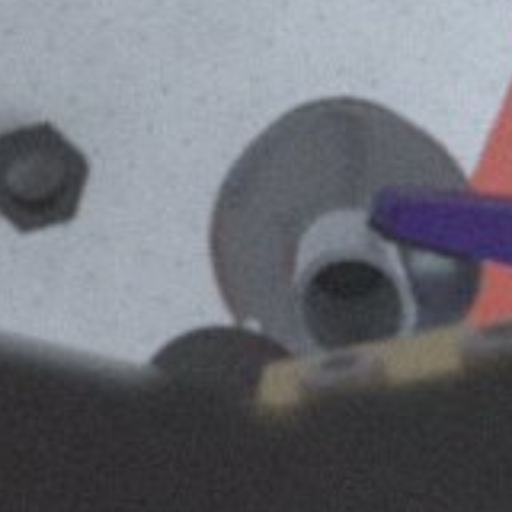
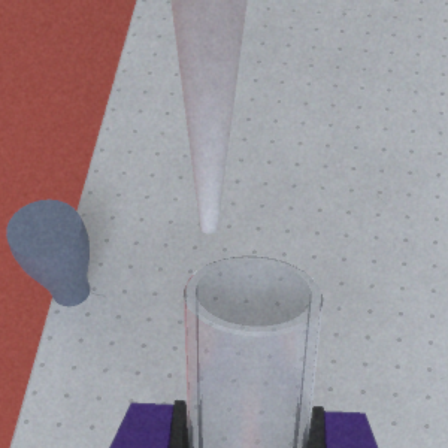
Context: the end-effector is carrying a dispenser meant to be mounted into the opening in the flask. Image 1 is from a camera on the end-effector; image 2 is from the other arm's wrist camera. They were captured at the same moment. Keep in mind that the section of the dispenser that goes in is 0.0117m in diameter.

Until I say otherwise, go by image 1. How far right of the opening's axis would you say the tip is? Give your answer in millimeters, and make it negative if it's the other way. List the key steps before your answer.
Tip at [251, 327], opening at [351, 309]
Gap along the axis ≈ 0.9 mm
Pushed straight in, it lands at [251, 326]
Its miss has a component of 100.5 px left
Scale that way ≈ 6.77 px/mm
Offset = 100.5 / 6.77 = 14.8 mm
Answer: -14.8
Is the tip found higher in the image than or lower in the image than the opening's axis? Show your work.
Tip at [251, 327], opening at [351, 309]
Gap along the axis ≈ 0.9 mm
Pushed straight in, it lands at [251, 326]
Its miss has a component of 19.1 px down in the image
Scale that way ≈ 6.79 px/mm
Offset = 19.1 / 6.79 = 2.8 mm
Answer: lower
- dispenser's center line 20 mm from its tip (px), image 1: [241, 362]
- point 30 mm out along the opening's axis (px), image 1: [356, 363]
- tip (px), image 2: [208, 229]
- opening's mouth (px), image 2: [254, 291]
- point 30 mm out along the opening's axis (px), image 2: [263, 51]
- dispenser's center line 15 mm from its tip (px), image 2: [208, 124]
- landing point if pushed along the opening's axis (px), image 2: [209, 234]
